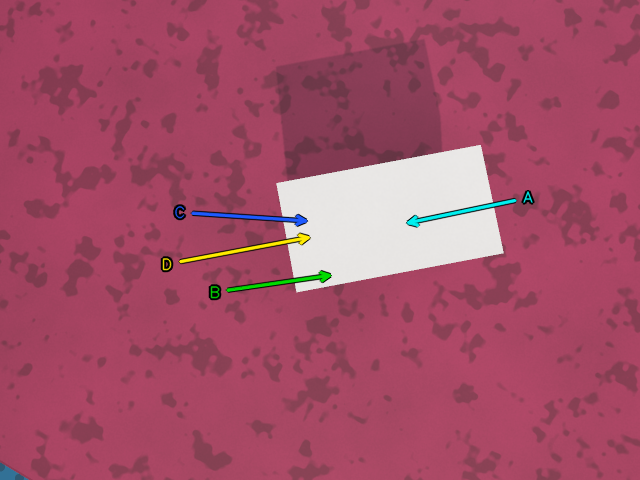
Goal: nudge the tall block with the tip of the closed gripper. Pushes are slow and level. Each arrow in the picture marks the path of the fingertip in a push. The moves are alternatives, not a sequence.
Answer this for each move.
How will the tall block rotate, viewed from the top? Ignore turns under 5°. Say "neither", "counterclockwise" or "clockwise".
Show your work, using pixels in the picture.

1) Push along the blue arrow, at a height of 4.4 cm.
Center of mass: (377, 228)
Path: (193, 213) to (305, 220)
The line of the push goes through the center of mass.
That leaves almost no lever to turn it.
Answer: neither

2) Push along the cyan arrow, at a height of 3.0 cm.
Center of mass: (377, 228)
Path: (514, 200) to (408, 222)
The line of the push goes through the center of mass.
That leaves almost no lever to turn it.
Answer: neither
